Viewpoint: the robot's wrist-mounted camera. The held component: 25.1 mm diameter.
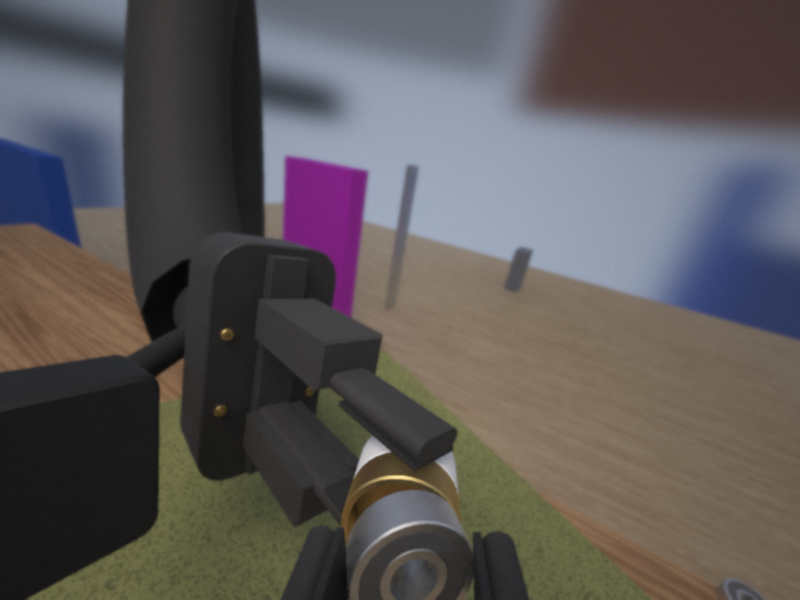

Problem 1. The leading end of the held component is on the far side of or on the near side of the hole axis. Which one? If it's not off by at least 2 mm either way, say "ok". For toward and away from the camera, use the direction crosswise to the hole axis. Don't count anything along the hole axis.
Near side

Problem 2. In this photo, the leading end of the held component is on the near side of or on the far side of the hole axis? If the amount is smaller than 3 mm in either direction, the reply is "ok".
Near side

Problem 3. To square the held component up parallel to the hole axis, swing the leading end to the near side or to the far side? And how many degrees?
3° to the near side

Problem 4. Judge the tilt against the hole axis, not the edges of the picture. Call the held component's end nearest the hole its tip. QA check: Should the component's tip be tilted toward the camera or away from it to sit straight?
The tip should be tilted 3° toward the camera.

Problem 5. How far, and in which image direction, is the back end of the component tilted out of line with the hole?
17° to the right
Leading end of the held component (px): (404, 542)
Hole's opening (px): (400, 531)
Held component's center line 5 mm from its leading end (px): (410, 564)
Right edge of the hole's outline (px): (454, 539)
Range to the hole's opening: 9.7 cm
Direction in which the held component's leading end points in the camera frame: [-0.21, -0.15, 0.97]
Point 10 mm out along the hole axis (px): (395, 572)
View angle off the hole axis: 45°
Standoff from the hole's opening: 7 mm
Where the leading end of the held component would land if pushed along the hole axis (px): (407, 515)
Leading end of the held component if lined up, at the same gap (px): (397, 559)
